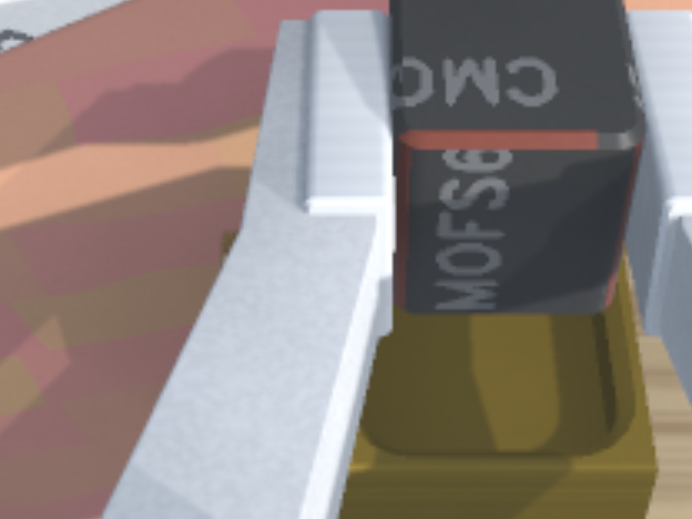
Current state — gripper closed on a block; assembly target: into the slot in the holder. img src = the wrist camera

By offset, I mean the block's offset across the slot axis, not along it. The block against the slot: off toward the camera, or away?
away
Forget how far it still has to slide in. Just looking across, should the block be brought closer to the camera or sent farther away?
closer
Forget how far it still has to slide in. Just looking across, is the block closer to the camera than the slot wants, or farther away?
farther away
